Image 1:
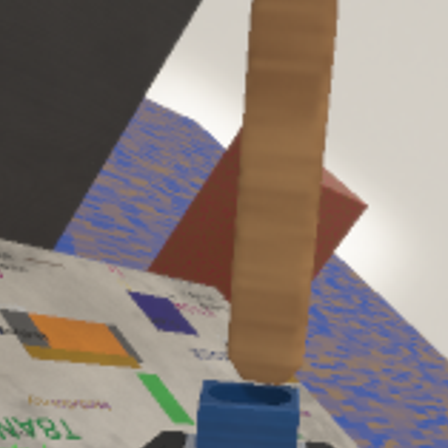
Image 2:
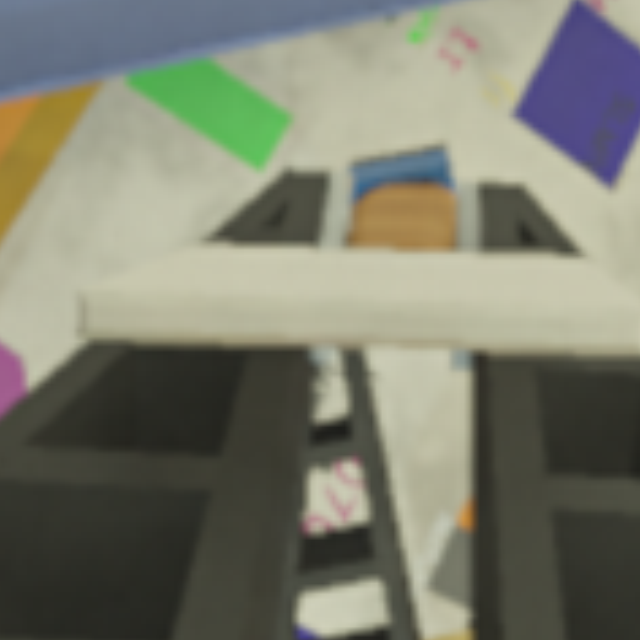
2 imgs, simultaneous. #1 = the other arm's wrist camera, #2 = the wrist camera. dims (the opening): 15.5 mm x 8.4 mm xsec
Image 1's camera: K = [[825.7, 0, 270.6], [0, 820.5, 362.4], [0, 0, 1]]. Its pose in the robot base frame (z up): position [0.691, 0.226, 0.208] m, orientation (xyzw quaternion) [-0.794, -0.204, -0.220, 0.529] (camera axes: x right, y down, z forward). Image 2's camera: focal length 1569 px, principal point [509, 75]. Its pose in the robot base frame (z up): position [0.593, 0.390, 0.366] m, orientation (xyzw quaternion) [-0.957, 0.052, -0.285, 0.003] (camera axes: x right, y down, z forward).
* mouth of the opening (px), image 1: [250, 394]
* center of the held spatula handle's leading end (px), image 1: [263, 379]
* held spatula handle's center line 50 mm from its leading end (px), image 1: [287, 94]
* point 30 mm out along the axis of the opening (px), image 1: [263, 234]
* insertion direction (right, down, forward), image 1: [-0.08, 0.93, 0.36]
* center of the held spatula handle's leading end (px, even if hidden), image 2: [414, 207]
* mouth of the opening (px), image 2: [401, 209]
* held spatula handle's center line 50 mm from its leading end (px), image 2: [408, 222]
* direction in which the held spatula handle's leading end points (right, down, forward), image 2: [-0.05, 0.05, 1.00]
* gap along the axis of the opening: 3 mm
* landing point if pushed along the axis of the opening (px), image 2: [414, 205]
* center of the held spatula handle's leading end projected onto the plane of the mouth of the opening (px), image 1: [262, 394]
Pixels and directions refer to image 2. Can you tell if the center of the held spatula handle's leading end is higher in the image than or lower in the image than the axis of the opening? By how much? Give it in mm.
higher, 1 mm
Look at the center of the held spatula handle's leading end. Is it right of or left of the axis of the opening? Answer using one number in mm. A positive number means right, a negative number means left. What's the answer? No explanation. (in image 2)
2
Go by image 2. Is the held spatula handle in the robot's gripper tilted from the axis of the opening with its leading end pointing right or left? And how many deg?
right, 1°
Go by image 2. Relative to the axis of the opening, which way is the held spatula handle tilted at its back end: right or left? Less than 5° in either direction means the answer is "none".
none
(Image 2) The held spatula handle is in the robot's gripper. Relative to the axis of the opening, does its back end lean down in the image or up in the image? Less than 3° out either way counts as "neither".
up
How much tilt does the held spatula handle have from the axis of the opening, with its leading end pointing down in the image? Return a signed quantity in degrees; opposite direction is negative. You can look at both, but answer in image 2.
4
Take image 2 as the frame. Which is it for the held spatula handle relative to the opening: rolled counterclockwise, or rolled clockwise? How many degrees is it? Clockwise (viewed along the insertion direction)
clockwise, 13°
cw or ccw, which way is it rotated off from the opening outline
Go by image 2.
cw
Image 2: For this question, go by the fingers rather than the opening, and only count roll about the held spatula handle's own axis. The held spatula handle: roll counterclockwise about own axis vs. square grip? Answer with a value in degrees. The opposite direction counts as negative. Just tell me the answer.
2
